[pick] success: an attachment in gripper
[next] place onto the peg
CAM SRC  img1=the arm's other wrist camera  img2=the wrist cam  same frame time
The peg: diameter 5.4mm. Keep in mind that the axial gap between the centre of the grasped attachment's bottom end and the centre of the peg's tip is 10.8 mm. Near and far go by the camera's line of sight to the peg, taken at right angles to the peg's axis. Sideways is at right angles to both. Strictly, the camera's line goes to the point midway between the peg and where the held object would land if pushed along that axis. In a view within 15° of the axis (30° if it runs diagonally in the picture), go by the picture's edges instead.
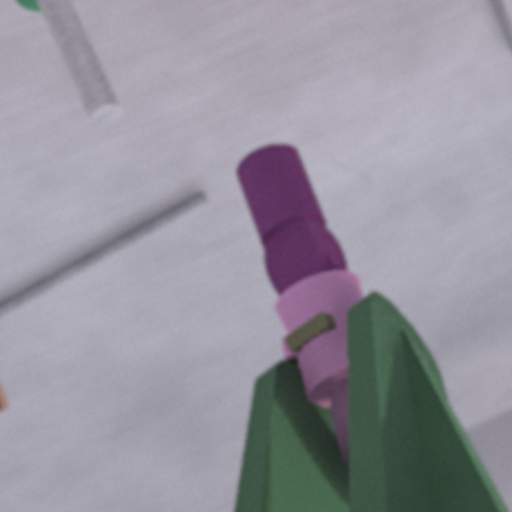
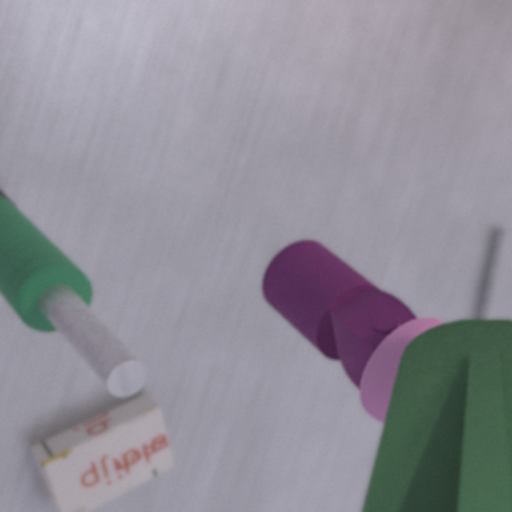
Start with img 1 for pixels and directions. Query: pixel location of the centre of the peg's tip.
(107, 116)
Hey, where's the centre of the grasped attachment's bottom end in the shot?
(267, 162)
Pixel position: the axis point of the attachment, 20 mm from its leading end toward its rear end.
(306, 265)
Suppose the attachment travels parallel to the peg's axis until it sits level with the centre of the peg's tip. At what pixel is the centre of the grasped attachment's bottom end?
(241, 114)
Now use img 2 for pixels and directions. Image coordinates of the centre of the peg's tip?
(127, 379)
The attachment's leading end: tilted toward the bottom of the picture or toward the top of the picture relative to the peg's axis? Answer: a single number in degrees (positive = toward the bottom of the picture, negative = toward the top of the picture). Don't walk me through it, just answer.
-4
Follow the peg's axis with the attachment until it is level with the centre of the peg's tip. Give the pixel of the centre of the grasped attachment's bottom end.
(257, 249)
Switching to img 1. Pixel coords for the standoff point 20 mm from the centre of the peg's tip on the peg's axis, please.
(151, 214)
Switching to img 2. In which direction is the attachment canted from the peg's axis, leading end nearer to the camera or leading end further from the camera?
Nearer
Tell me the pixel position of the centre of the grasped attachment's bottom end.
(296, 274)
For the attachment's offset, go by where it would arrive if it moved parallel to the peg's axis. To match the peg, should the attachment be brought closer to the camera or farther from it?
Closer
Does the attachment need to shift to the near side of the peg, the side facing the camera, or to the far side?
near
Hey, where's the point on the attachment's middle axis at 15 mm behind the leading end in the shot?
(358, 326)
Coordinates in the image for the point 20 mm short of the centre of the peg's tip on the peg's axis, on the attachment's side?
(192, 450)
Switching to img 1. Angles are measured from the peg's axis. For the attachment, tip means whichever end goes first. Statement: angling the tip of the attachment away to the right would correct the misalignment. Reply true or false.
false
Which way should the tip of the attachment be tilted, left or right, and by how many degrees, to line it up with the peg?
Left, 6 degrees
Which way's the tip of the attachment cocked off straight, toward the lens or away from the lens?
Toward
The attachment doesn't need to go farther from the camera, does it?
No, it doesn't.
